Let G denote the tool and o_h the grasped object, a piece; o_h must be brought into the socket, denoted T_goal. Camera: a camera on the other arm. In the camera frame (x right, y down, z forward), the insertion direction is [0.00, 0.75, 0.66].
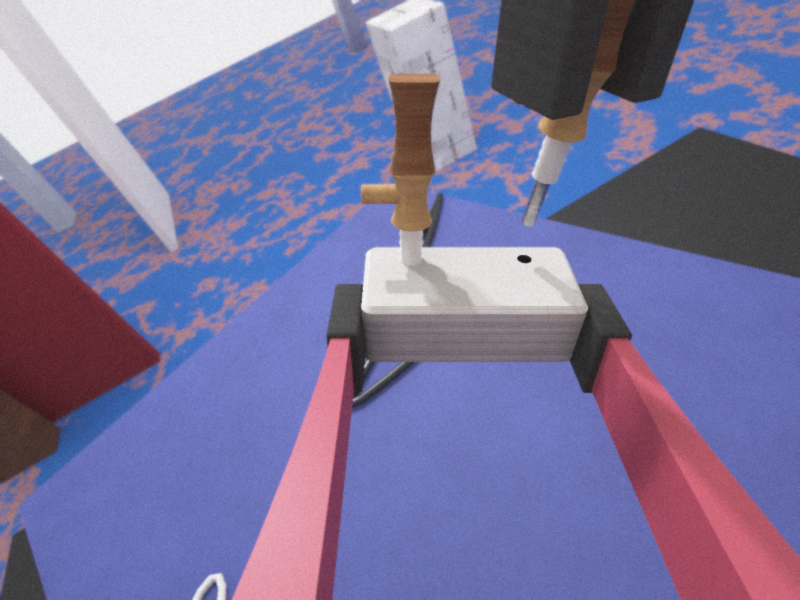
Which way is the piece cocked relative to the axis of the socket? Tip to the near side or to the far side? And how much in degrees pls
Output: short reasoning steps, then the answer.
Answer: If it were straight, the piece would be seen about 59° from end-on
It's seen about 53° from end-on
Its tail end leans 59 - 53 = 6° to the near side, so its tip points to the far side
Answer: 6° to the far side
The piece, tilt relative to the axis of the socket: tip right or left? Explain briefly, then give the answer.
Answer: Tip at (528, 222)
20 mm back along its center line: (552, 157)
If it were straight, that would be at (542, 150)
The difference has a component of 10.7 px right
At about 4.33 px/mm, that's 10.7 / 4.33 = 2.5 mm
Its tail end leans asin(2.5 / 20) = 7° that way, so its tip points left
Answer: Left
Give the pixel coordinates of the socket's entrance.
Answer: (524, 259)
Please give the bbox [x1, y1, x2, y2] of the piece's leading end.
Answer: [521, 217, 534, 226]
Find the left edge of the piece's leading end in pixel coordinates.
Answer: (521, 220)
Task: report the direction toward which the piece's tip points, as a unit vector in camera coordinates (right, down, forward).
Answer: [-0.08, 0.65, 0.76]
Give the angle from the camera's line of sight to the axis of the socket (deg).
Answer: 55
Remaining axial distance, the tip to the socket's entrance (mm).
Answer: 11.1 mm
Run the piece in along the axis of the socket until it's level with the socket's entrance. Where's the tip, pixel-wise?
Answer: (521, 256)
